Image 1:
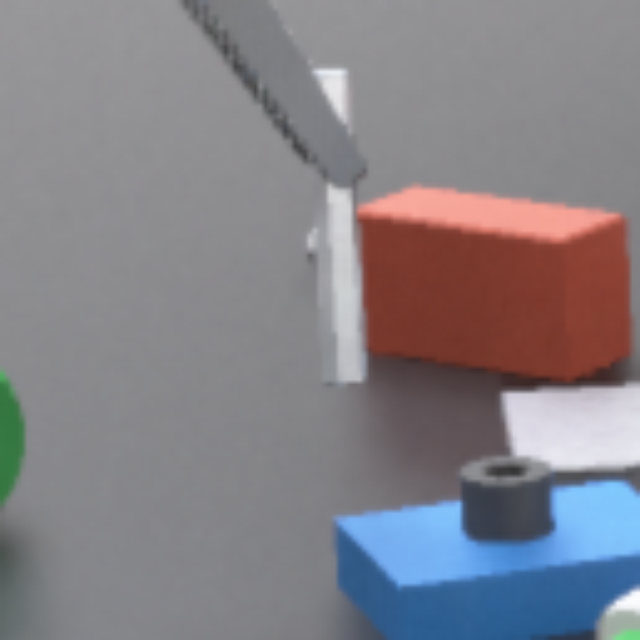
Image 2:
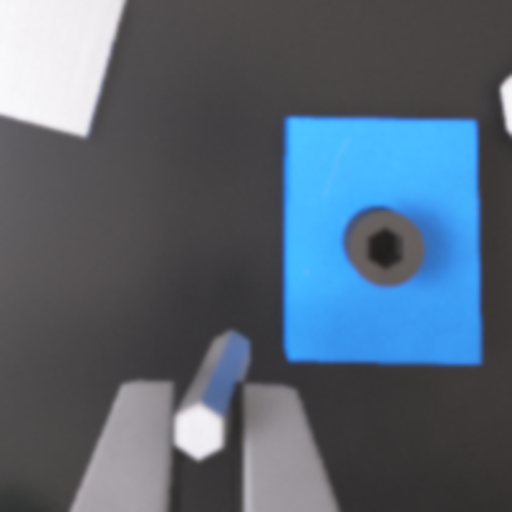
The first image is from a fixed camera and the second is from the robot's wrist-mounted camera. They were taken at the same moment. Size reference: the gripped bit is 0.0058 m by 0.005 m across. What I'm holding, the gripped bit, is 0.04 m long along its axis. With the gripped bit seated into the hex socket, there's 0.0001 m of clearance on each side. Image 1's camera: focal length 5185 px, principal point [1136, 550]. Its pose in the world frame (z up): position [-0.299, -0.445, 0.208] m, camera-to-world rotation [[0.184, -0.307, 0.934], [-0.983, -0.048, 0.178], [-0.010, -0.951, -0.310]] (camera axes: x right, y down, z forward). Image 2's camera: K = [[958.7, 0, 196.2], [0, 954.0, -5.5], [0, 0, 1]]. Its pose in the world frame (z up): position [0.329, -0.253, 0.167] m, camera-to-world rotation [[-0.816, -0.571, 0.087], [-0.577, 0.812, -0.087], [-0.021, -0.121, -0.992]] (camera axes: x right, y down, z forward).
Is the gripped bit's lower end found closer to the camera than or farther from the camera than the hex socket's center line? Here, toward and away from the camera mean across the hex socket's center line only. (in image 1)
farther
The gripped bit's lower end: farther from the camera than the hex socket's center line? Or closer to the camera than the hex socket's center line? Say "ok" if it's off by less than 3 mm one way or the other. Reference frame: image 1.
farther
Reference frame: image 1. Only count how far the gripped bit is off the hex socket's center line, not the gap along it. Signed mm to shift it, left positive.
-19 mm
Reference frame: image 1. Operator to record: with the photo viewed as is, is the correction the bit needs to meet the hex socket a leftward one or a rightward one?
Rightward
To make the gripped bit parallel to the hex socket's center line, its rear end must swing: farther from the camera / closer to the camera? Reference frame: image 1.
closer
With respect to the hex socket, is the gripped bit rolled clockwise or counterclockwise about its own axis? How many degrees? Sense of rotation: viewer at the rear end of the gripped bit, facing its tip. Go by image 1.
clockwise, 1°
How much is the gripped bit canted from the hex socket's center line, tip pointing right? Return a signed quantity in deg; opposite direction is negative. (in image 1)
0
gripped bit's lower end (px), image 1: [345, 382]
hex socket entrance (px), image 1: [505, 470]
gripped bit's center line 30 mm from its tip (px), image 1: [331, 149]
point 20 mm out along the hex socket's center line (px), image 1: [498, 316]
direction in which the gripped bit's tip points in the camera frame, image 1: [0.03, 0.98, 0.21]
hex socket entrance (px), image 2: [386, 248]
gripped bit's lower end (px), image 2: [232, 350]
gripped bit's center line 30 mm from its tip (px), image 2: [209, 407]
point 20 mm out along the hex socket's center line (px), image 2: [413, 270]
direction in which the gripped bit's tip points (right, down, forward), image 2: [0.12, 0.15, 0.98]
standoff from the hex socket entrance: 7 mm
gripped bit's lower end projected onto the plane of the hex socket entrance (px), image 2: [231, 338]
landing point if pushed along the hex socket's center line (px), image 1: [348, 434]
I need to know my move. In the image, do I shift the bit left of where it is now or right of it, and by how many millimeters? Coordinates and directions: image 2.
Right of it, 24 mm
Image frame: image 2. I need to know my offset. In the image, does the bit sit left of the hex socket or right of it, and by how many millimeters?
Left of it, 24 mm
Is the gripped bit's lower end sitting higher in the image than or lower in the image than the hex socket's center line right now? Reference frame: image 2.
lower
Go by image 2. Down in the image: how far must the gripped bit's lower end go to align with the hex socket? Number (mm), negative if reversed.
-13
